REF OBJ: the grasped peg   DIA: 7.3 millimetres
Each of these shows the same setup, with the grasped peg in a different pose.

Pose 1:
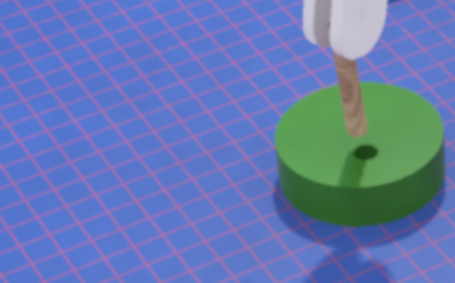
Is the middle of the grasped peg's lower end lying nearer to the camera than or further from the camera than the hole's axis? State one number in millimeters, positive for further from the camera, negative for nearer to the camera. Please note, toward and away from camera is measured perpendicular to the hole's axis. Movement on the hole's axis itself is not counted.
2.8

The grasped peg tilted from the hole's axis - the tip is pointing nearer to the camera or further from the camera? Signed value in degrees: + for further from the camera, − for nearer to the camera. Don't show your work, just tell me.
4

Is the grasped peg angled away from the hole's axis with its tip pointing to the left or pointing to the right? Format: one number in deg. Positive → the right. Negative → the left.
4
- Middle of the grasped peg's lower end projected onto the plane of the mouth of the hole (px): (358, 147)
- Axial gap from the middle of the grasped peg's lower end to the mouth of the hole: 7.6 mm

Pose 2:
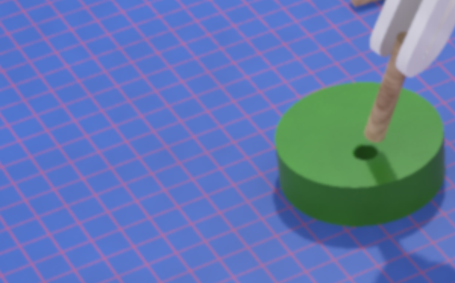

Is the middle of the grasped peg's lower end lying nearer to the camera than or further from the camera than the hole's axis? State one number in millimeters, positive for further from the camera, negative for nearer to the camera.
0.7

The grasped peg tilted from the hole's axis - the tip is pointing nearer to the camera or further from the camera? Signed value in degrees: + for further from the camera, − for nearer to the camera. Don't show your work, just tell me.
10

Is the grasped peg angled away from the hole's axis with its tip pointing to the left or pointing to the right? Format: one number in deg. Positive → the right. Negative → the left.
-16
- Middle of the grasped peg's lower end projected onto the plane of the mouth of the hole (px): (375, 149)
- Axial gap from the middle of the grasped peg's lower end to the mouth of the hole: 6.7 mm

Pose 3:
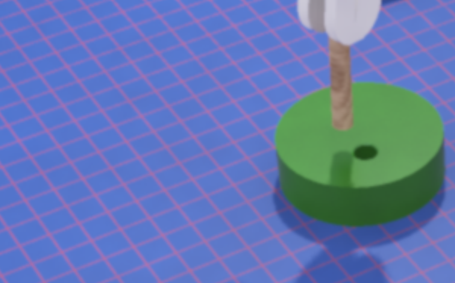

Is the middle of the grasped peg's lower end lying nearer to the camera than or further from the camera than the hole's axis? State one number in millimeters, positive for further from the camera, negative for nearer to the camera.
3.7

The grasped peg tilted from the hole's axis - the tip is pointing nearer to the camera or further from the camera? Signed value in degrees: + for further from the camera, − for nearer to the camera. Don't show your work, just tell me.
-2

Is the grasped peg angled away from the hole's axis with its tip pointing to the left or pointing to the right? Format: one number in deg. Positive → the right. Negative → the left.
-2
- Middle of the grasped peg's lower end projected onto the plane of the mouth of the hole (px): (344, 146)
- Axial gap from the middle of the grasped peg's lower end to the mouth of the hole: 10.0 mm

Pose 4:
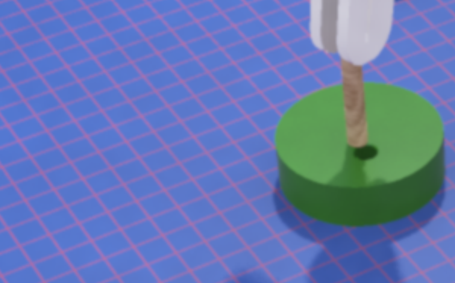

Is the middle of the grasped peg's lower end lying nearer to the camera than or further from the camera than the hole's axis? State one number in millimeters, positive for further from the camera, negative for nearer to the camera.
5.5

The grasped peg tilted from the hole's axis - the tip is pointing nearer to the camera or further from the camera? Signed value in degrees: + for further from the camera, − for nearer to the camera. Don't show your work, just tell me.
0

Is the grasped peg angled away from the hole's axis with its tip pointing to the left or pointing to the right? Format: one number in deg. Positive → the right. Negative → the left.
0
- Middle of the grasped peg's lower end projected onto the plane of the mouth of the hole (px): (357, 142)
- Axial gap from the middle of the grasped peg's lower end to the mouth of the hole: 0.9 mm
